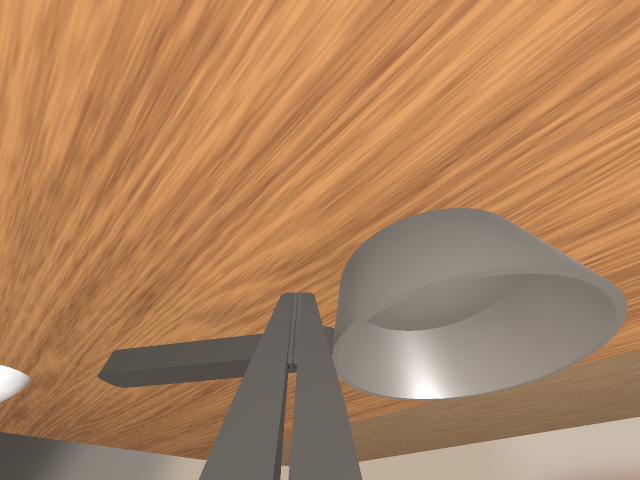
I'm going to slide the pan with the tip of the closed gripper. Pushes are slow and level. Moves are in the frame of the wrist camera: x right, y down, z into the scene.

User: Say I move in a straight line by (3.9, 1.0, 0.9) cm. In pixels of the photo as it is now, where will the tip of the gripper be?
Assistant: (371, 310)

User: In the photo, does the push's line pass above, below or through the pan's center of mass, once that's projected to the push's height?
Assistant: Through it

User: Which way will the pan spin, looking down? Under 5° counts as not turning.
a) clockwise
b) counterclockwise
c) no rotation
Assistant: c
